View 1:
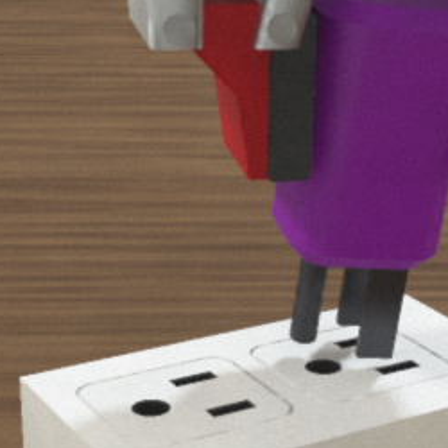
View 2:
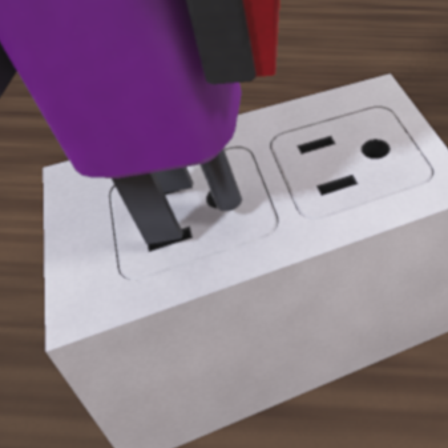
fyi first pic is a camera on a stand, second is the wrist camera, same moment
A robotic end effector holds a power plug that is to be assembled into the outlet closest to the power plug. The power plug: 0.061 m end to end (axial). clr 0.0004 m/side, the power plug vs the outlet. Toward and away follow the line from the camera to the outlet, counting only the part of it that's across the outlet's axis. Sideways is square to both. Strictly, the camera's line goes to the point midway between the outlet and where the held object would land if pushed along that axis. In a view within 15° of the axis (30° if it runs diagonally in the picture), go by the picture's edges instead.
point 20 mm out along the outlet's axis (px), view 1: (356, 250)
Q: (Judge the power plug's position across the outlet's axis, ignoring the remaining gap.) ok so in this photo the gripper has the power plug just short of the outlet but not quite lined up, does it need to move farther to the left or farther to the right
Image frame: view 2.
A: farther to the left
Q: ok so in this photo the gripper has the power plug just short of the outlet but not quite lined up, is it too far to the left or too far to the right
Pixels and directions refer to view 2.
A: too far to the right
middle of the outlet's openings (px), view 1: (352, 359)
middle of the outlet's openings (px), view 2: (191, 205)
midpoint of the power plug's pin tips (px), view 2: (199, 209)
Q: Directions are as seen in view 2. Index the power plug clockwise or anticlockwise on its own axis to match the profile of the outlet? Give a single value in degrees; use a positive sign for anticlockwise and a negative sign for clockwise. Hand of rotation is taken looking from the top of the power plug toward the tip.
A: 17.9
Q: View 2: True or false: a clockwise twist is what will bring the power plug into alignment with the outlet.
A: False
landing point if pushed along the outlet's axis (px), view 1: (334, 353)
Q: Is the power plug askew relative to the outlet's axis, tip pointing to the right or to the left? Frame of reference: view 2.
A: right
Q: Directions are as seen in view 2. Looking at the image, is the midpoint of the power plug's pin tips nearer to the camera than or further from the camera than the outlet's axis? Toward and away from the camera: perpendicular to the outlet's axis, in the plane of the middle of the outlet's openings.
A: nearer
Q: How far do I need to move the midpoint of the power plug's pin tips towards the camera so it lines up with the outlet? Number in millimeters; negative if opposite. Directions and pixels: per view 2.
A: -3.8
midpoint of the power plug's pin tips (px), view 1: (334, 340)
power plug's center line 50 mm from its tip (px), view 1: (382, 60)
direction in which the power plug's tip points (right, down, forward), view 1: [-0.15, 0.91, 0.39]
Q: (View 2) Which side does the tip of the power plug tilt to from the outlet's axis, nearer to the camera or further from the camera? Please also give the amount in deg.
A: nearer, 5.3°
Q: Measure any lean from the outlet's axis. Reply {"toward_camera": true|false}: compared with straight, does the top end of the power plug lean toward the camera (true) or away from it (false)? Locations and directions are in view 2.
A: {"toward_camera": false}
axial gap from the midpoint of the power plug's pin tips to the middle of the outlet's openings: 2.5 mm
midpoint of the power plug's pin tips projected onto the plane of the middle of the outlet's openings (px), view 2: (201, 217)
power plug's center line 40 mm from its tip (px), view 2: (115, 18)
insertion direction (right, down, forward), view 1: [-0.03, 0.93, 0.37]
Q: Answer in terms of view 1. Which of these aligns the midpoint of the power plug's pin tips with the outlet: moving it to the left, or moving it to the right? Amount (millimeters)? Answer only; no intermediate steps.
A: right, 3.1 mm
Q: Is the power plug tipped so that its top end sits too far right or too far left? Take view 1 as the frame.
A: right
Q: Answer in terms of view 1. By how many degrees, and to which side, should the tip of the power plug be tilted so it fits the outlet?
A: 7.0° to the right
